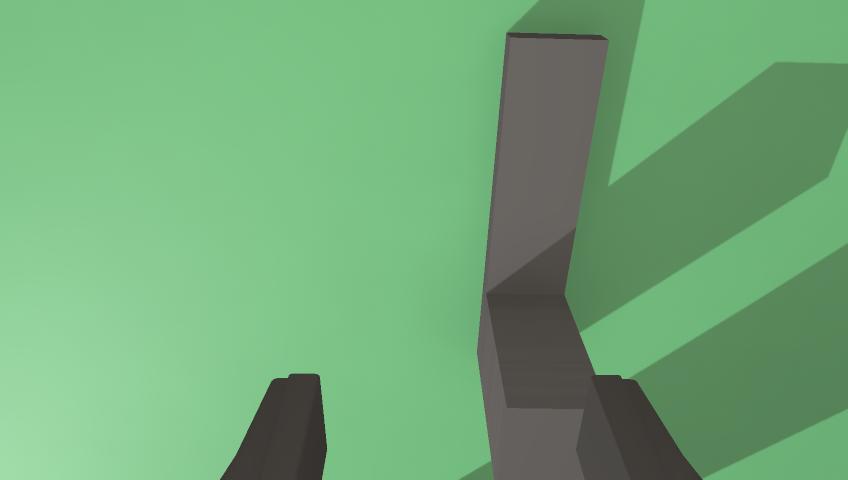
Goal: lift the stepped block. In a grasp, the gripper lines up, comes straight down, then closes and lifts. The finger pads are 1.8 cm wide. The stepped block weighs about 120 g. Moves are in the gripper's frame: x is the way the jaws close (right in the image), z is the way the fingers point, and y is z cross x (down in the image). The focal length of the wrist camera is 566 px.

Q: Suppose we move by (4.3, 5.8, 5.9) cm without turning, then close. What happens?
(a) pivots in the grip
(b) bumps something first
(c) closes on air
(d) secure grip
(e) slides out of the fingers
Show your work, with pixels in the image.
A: Open fingertips: (490, 407) and (640, 407)
Their height above the table: 6.3 cm
Way in: clear.
The fingers overlap it by 1.1 cm from their tips.
Width at the pads: 3.3 cm
Once gripped, the pads press on it head-on.
Weight: about 120 g
Center of mass: (532, 324), 0.9 cm horizontally from the middle of where it's gripped
The pads can hold that.
Answer: d

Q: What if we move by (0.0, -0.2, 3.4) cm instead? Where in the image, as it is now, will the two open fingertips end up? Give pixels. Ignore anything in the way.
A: (343, 303) and (548, 304)

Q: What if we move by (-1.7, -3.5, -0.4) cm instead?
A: (197, 274) and (512, 275)

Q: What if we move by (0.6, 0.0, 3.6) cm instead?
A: (370, 306) and (572, 307)

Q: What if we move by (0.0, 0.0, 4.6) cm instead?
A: (349, 284) and (539, 285)
